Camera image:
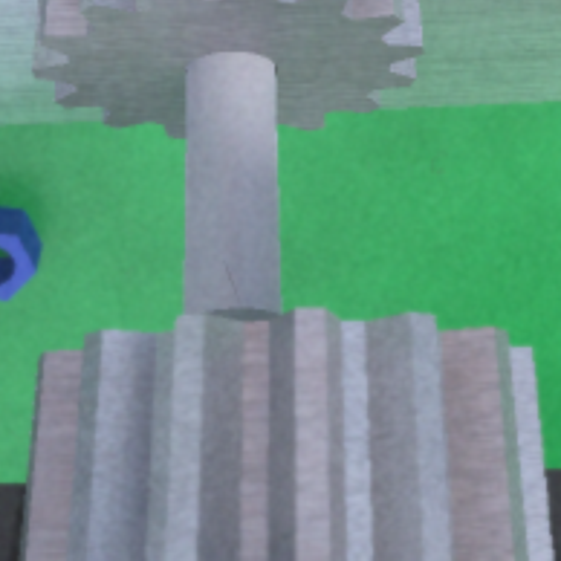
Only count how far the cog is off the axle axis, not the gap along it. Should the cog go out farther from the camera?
Yes

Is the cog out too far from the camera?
No

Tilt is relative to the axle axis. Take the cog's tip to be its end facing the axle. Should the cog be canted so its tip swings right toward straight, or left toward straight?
Left

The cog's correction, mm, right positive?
-5.0 mm

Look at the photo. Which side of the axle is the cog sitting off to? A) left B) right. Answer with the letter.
B

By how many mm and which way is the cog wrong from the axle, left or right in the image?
5.0 mm right
